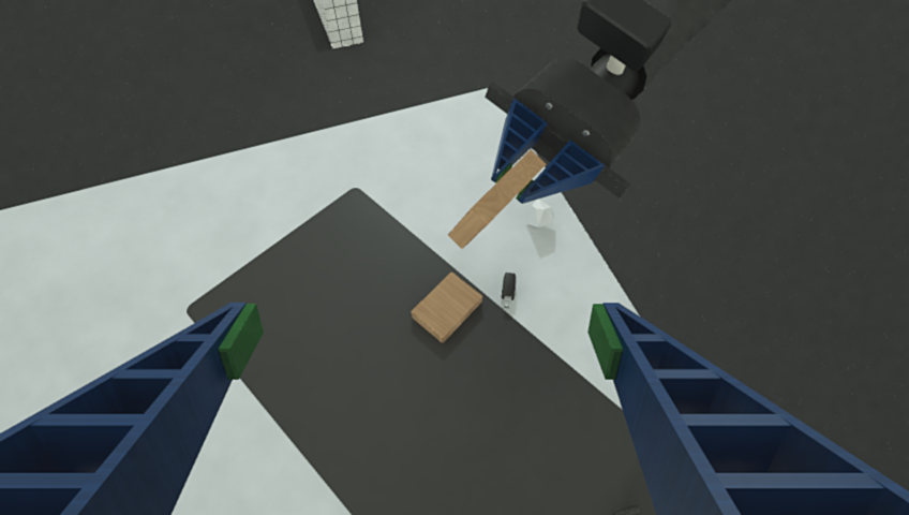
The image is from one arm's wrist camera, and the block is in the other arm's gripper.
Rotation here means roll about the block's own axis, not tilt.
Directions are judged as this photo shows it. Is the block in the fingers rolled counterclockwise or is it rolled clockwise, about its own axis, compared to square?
Clockwise
